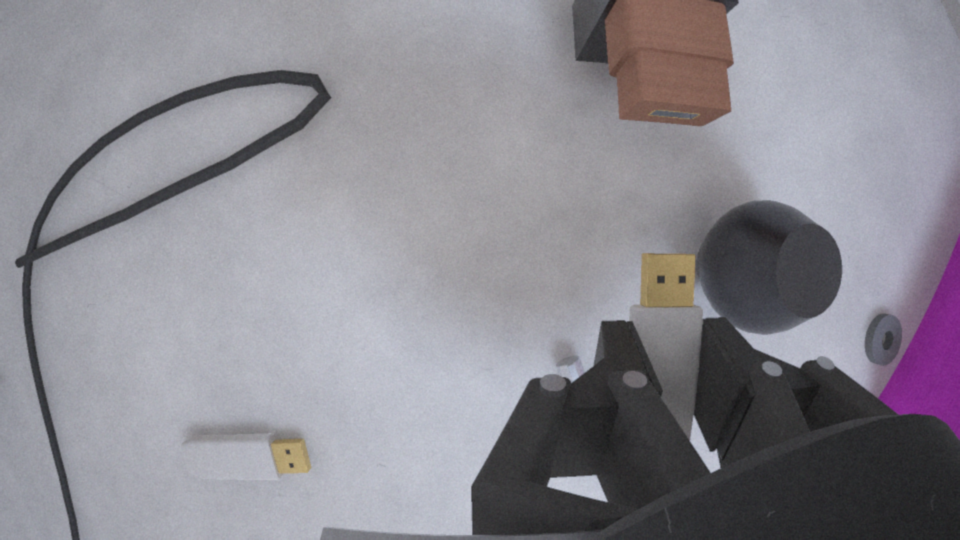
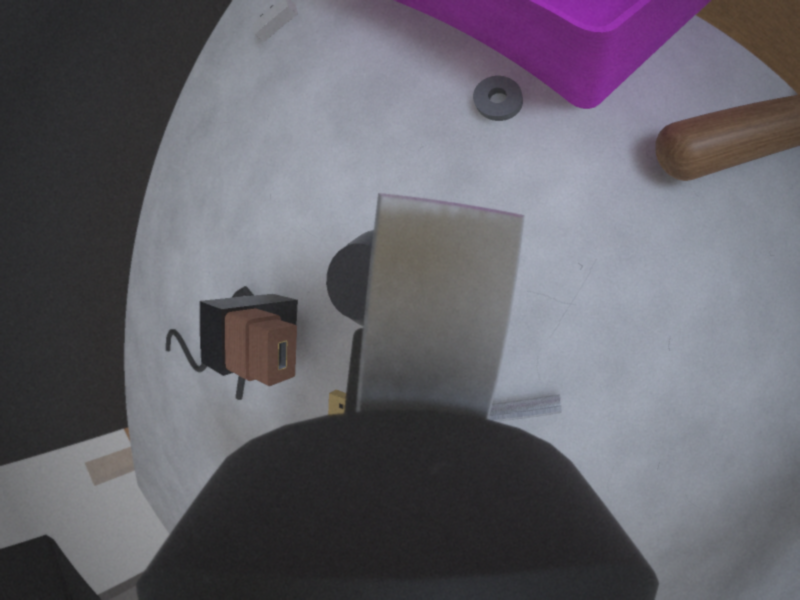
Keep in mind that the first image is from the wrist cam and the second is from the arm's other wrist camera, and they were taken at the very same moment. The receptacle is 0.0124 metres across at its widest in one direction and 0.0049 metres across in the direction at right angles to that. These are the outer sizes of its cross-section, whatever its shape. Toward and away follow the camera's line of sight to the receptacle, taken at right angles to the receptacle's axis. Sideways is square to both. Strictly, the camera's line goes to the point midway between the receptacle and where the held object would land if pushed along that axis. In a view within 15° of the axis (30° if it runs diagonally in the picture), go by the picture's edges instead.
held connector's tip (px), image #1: (668, 253)
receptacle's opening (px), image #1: (674, 114)
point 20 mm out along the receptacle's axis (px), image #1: (678, 190)
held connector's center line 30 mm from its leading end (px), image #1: (661, 381)
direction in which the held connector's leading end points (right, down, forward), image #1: [0.01, -1.00, -0.06]
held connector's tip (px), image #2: (331, 405)
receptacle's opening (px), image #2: (282, 355)
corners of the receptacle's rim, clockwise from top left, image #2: (278, 343), (286, 341), (286, 367), (278, 369)
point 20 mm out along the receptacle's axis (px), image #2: (316, 368)
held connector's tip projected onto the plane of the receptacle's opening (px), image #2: (266, 376)
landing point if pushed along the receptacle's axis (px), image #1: (663, 101)
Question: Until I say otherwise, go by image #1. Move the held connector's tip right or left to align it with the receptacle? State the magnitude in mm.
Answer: right, 2.4 mm
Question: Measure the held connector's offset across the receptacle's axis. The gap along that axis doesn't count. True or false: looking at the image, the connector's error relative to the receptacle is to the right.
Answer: False
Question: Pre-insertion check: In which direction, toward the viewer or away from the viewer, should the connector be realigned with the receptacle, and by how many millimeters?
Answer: Away from the viewer, 12.1 mm
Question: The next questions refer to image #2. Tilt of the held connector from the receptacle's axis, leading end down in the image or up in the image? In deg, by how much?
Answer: 0°
